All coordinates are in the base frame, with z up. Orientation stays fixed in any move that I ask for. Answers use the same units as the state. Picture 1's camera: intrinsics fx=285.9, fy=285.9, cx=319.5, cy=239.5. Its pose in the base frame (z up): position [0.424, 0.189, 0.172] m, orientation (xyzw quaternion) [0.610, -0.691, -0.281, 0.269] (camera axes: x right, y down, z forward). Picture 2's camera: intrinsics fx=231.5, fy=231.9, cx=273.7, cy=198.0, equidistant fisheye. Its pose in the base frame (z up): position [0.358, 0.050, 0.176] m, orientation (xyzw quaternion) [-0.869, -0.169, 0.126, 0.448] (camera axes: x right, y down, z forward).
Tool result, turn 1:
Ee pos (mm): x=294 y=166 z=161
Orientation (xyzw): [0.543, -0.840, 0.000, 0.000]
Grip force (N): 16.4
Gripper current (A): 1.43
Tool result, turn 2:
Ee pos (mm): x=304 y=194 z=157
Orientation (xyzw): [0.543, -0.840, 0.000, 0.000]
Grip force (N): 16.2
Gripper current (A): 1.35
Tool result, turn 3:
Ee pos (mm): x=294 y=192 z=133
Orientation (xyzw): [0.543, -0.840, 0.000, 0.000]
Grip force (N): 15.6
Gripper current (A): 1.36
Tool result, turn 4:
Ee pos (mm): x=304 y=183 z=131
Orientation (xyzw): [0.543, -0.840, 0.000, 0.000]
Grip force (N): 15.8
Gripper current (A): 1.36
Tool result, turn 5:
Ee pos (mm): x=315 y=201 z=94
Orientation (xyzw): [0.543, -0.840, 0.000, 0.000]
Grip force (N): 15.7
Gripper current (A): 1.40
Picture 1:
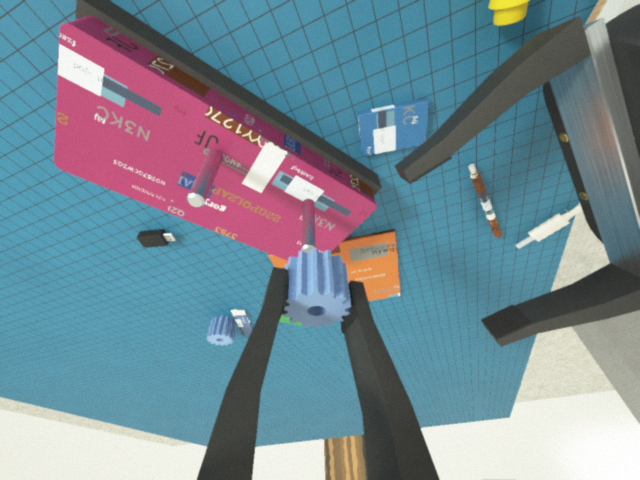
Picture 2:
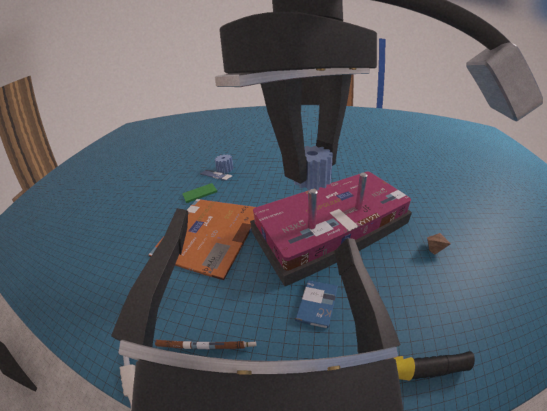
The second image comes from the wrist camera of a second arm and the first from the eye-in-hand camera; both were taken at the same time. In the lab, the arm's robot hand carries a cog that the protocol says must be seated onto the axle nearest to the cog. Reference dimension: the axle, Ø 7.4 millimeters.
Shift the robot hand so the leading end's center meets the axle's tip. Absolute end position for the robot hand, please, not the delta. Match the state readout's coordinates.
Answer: x=315 y=204 z=82
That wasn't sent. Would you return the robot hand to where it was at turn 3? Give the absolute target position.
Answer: x=294 y=192 z=133
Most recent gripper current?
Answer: 1.40 A
